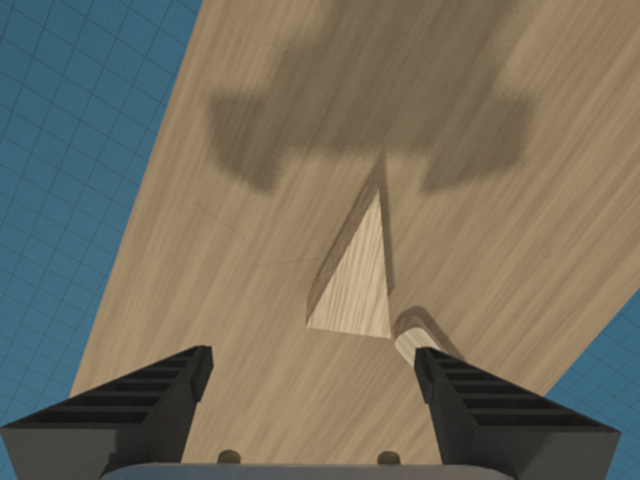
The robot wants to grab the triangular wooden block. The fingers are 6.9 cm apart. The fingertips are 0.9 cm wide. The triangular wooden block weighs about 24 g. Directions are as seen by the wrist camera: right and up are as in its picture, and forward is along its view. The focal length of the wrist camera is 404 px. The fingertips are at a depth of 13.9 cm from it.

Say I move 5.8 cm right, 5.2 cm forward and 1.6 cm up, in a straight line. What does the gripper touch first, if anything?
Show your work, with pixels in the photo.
Path of the gripper's tip: [313, 356] to [438, 289]
Height above the table: 7.7 cm to 2.2 cm
After 7.3 cm, a finger hits the triangular wooden block at [350, 301].
Answer: The triangular wooden block

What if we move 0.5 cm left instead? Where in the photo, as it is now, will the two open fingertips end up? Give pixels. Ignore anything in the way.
[198, 355] and [399, 357]

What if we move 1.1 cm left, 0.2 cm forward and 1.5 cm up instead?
[182, 311] and [380, 313]

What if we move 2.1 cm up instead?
[213, 294] and [414, 295]
